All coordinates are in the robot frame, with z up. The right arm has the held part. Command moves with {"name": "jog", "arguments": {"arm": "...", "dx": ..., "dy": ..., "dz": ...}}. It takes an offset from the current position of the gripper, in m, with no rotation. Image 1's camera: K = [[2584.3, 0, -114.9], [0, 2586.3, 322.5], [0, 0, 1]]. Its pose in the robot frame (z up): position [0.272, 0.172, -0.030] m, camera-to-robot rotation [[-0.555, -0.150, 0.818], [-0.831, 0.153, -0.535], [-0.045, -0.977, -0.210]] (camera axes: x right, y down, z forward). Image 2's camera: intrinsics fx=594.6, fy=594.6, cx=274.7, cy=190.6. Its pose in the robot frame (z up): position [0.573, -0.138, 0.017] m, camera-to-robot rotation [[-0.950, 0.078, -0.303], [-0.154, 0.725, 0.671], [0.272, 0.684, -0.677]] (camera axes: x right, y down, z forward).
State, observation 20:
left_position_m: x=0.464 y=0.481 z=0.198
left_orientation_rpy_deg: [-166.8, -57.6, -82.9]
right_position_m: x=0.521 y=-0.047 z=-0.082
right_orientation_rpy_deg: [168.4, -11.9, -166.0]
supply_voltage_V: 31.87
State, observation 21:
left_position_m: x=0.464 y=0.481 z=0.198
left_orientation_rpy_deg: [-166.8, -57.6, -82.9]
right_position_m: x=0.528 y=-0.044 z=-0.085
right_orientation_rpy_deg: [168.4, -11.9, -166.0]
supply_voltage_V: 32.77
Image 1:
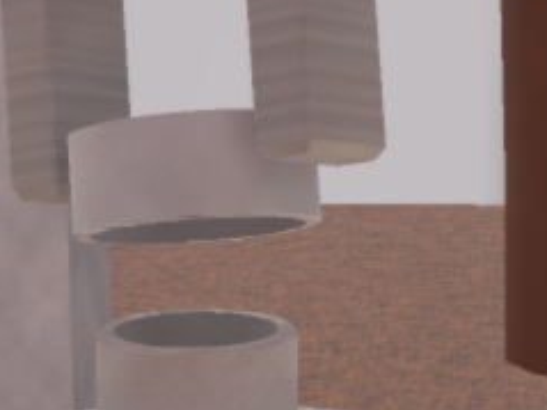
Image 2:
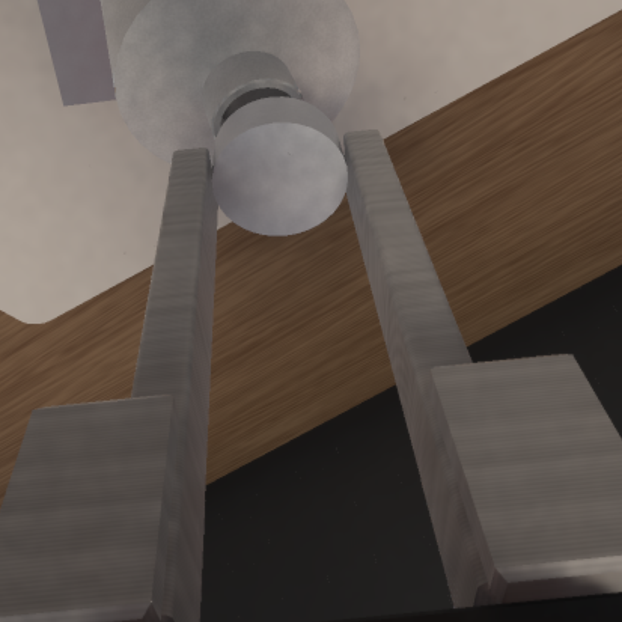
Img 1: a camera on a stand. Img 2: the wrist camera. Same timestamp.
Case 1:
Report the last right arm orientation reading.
[168.4, -11.9, -166.0]

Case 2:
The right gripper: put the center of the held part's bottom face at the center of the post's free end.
{"name": "jog", "arguments": {"arm": "right", "dx": 0.001, "dy": 0.000, "dz": -0.013}}

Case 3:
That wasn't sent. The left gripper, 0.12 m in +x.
{"name": "jog", "arguments": {"arm": "left", "dx": 0.120, "dy": 0.000, "dz": 0.000}}
